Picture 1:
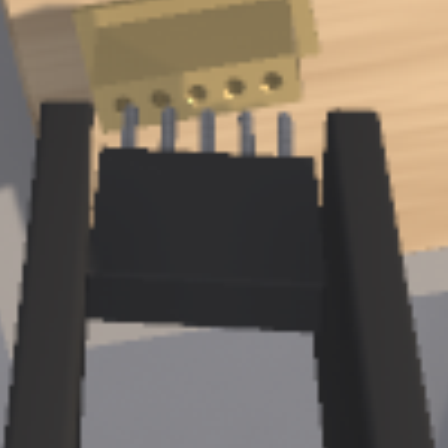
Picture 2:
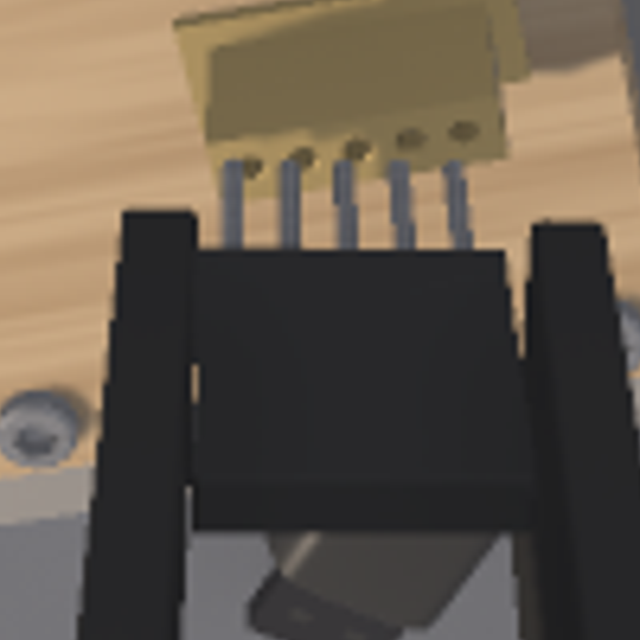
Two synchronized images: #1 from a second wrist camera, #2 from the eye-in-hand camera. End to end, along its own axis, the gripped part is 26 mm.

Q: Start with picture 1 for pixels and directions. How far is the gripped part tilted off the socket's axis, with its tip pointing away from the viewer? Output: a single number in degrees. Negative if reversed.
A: +3.0
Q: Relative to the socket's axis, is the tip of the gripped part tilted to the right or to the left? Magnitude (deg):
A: 1.2° right
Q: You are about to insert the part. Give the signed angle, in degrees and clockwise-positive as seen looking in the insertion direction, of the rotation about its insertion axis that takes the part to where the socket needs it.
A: -13.3°
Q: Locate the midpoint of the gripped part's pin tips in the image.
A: (207, 115)
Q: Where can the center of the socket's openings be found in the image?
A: (197, 94)
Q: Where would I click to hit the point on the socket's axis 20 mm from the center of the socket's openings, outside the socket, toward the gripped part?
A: (198, 243)
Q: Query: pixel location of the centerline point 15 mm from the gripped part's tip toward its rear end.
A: (205, 218)
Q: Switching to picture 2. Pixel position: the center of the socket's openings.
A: (357, 151)
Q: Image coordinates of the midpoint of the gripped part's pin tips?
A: (343, 167)
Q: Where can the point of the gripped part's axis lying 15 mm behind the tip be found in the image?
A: (354, 353)
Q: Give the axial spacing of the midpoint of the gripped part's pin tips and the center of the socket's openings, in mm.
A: 2.2
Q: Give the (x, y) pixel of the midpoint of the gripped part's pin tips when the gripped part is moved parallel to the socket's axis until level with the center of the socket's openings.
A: (342, 144)
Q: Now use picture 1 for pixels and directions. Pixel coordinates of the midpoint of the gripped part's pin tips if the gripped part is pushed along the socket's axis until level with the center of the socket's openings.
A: (207, 100)
